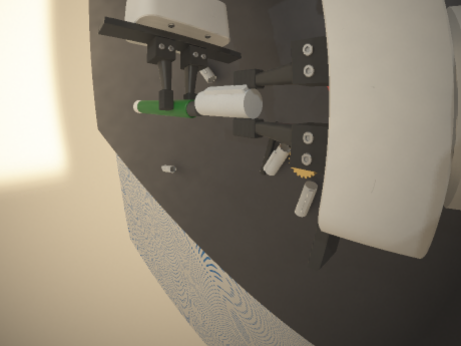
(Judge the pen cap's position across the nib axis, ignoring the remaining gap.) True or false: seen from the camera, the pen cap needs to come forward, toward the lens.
False

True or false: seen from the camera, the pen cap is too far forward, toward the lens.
True

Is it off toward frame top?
Yes
